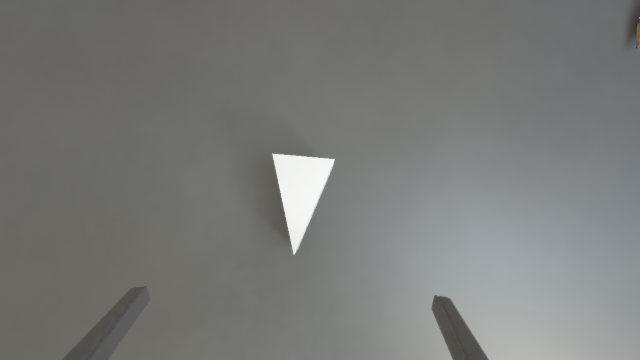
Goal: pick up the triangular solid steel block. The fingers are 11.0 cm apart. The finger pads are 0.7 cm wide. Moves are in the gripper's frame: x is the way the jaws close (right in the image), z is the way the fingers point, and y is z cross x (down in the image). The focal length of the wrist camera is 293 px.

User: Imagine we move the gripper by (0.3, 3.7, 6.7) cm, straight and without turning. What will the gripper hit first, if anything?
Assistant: Nothing
